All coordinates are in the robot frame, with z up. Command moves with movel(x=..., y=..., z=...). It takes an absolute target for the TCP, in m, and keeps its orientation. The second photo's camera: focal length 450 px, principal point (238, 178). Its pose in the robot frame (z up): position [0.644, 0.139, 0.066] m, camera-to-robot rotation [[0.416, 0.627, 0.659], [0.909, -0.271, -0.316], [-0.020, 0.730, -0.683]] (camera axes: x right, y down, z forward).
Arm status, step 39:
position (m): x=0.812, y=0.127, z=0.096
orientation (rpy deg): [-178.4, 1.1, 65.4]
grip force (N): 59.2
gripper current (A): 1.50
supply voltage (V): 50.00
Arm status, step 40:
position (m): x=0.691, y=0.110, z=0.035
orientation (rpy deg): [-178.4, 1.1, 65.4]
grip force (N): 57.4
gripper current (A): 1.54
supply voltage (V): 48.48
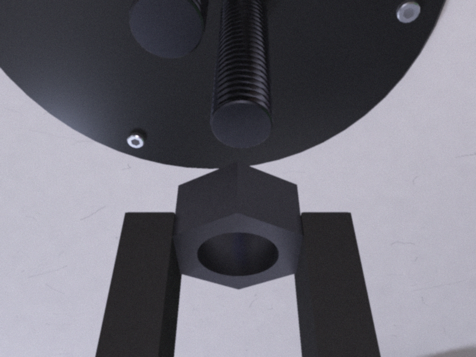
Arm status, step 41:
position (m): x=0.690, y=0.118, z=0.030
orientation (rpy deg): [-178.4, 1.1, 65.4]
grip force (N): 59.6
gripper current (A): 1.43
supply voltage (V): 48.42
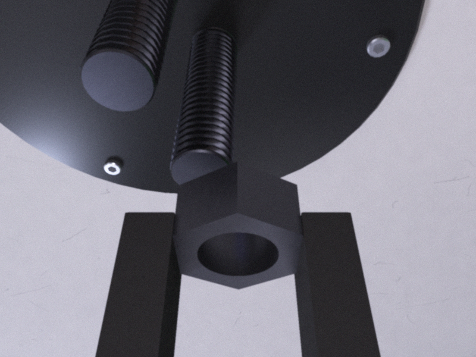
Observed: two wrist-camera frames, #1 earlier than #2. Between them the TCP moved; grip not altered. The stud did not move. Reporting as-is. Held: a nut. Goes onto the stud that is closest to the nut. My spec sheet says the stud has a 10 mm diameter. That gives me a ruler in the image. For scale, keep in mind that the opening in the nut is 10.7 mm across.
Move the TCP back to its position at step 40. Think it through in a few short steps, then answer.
Now at x=0.690, y=0.118, z=0.030
Move by x=0.001, y=-0.008, z=0.005
x: 0.690 + 0.001 = 0.691
y: 0.118 - 0.008 = 0.110
z: 0.030 + 0.005 = 0.035
Answer: movel(x=0.691, y=0.110, z=0.035)
